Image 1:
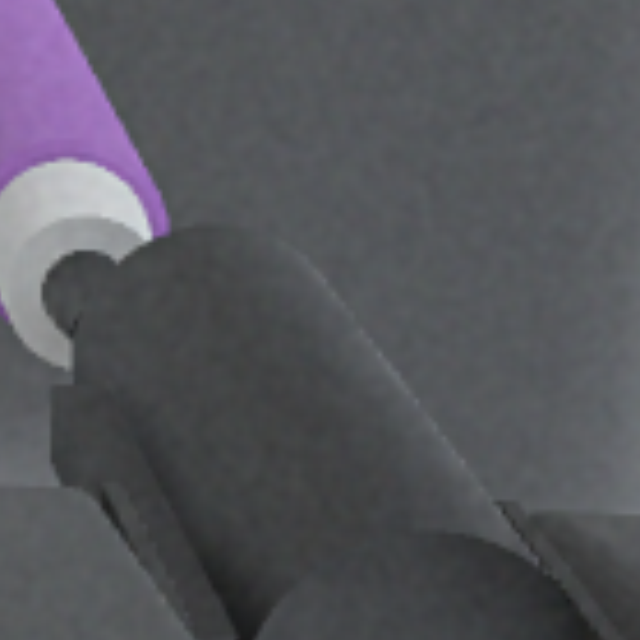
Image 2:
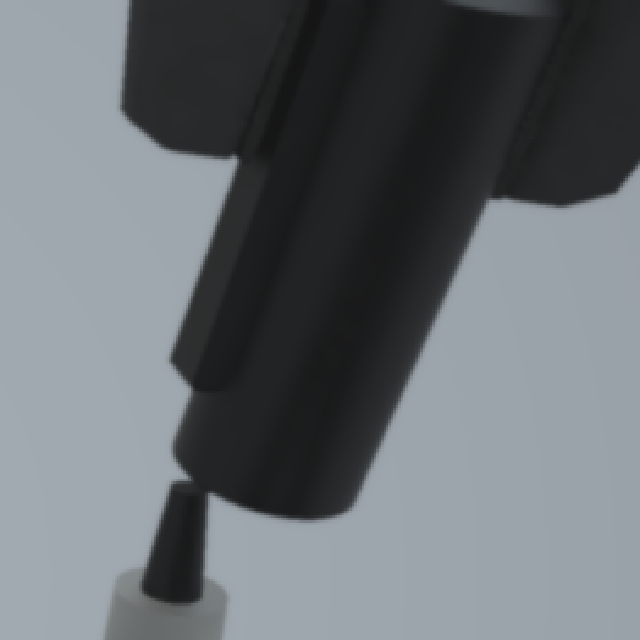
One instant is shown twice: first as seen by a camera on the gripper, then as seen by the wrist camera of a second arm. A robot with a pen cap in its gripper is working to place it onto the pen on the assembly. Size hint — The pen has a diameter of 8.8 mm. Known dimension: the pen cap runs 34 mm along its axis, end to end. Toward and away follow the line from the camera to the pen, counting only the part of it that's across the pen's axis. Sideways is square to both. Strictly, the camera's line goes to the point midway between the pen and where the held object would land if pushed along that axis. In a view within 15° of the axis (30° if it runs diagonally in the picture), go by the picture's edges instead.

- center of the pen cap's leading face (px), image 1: (205, 349)
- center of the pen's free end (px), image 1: (100, 332)
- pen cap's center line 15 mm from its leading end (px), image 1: (286, 481)
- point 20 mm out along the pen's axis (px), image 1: (144, 448)
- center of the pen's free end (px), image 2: (189, 487)
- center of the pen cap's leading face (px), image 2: (261, 474)
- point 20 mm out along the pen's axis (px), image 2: (240, 203)
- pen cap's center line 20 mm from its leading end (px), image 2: (370, 201)
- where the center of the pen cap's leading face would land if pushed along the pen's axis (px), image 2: (258, 489)
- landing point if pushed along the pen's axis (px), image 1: (202, 343)
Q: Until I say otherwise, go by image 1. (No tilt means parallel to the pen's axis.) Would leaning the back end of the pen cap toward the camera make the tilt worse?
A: No
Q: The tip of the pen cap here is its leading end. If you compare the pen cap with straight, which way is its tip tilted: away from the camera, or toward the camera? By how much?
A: Toward the camera, 9.6 degrees
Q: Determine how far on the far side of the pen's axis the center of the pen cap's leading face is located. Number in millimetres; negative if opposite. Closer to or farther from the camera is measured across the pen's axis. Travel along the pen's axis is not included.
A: +2.4
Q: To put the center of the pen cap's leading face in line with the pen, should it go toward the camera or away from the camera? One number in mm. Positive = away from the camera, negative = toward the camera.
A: -2.4
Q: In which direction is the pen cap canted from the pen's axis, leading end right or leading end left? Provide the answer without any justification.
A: left
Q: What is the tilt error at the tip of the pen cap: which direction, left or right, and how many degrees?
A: Left, 2.7°
